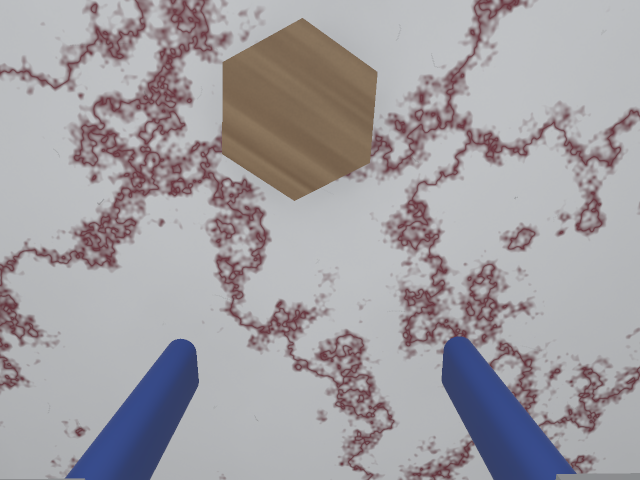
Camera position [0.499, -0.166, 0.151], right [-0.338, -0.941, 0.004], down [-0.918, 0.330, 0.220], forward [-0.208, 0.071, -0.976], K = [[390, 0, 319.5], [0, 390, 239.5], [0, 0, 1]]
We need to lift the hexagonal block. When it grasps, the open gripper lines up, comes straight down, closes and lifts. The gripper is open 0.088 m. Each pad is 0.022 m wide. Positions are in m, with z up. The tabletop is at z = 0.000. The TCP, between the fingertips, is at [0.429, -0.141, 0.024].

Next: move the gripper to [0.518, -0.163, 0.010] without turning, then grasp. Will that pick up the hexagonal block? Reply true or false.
true
